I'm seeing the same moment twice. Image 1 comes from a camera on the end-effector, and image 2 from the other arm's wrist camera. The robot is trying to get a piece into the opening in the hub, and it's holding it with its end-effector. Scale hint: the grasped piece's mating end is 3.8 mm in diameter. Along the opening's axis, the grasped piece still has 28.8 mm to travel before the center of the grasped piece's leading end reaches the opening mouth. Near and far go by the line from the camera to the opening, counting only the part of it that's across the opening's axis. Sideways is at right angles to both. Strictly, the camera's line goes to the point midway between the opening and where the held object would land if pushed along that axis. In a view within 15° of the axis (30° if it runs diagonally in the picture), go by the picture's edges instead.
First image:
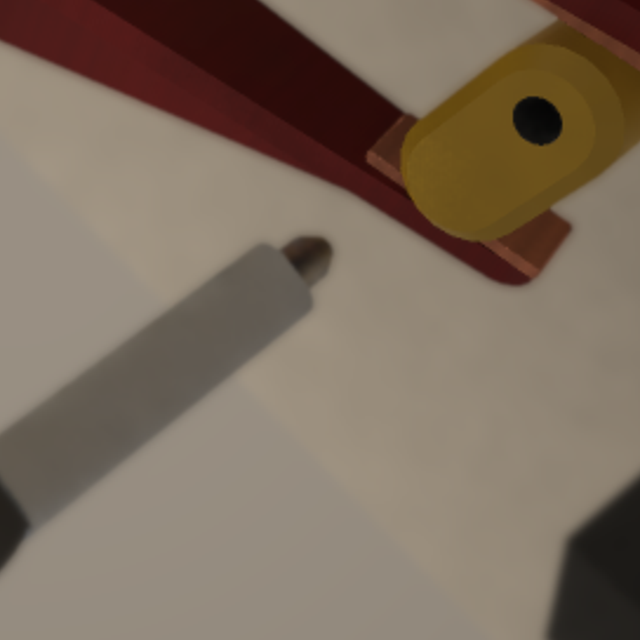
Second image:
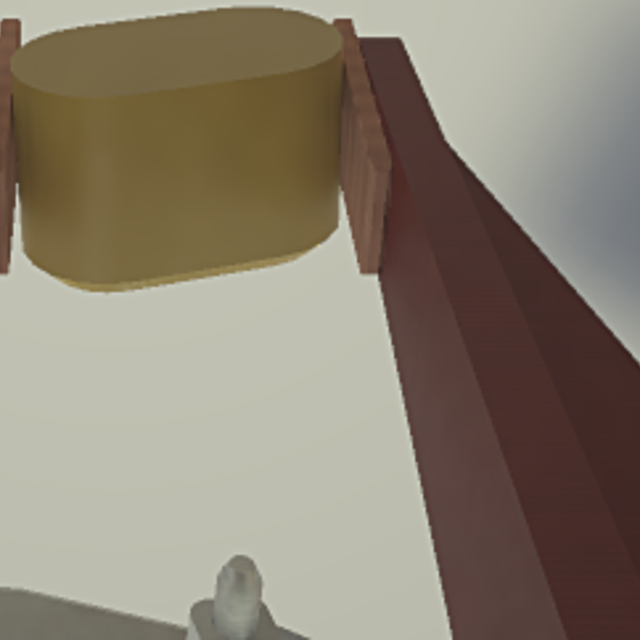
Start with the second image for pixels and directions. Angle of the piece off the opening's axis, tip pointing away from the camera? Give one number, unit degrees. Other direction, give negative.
1
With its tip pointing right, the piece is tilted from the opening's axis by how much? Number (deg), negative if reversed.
6
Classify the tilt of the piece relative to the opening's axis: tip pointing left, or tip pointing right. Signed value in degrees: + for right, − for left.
6
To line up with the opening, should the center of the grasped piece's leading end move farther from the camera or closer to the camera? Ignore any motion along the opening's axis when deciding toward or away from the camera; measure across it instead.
farther
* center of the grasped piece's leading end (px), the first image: [322, 247]
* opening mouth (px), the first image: [537, 121]
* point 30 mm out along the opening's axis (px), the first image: [342, 263]
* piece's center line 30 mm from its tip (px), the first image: [36, 467]
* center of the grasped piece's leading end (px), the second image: [242, 564]
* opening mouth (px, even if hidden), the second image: [252, 235]
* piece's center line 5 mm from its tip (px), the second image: [235, 613]
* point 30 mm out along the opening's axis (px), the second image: [254, 556]
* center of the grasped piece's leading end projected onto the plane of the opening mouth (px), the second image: [239, 251]
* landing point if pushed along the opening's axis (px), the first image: [509, 114]
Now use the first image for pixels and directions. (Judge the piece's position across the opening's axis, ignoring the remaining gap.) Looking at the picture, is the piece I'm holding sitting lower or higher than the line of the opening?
higher
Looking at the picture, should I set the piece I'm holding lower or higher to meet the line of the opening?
lower
